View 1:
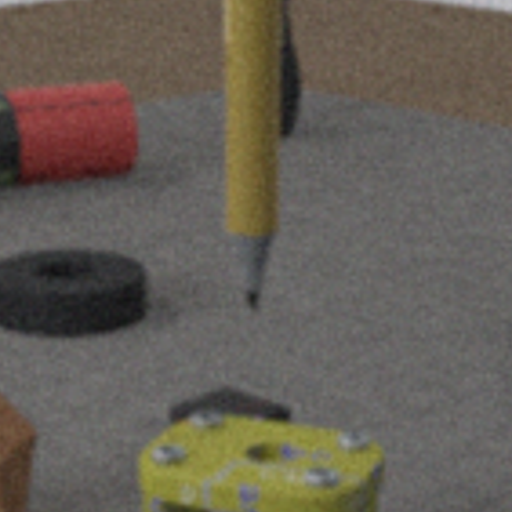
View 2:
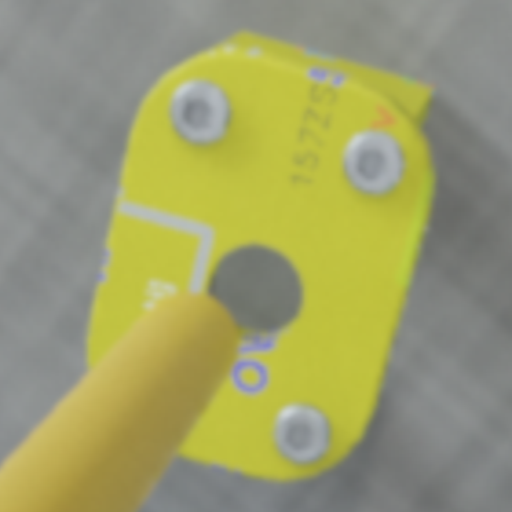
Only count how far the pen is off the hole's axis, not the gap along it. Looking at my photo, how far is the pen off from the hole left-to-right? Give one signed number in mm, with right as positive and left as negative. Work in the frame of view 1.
-3.1 mm
